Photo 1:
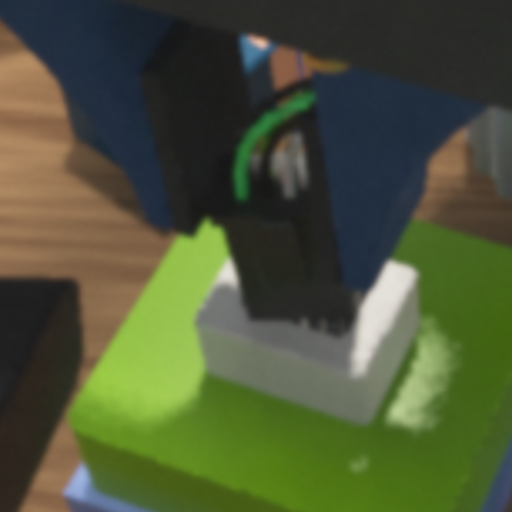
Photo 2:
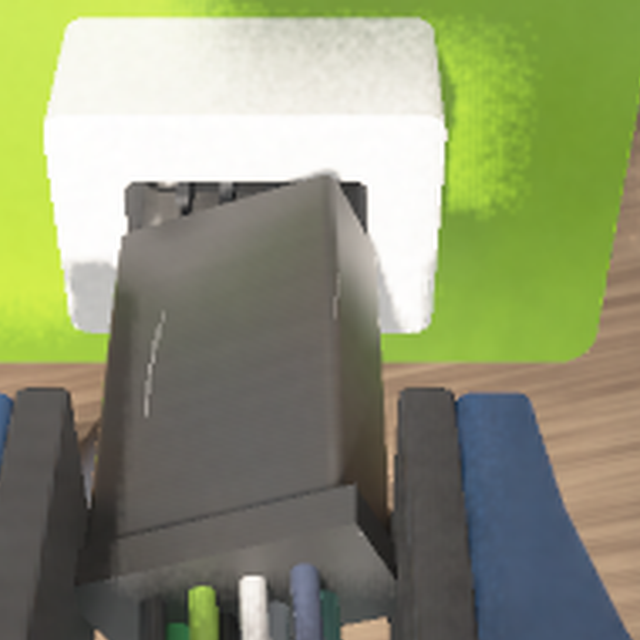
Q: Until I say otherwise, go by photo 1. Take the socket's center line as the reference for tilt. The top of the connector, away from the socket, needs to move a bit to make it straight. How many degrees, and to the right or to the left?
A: 3° to the right
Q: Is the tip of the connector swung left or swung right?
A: It's swung right.
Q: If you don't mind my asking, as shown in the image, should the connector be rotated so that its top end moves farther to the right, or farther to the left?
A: Its top end should move 3° farther to the right.
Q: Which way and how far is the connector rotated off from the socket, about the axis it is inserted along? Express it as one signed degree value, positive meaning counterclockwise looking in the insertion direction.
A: +22°
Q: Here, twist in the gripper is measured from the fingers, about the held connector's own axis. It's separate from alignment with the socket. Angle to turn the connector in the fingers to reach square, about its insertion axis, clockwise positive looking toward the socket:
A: +22°
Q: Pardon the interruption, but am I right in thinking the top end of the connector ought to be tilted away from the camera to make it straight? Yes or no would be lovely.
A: Yes
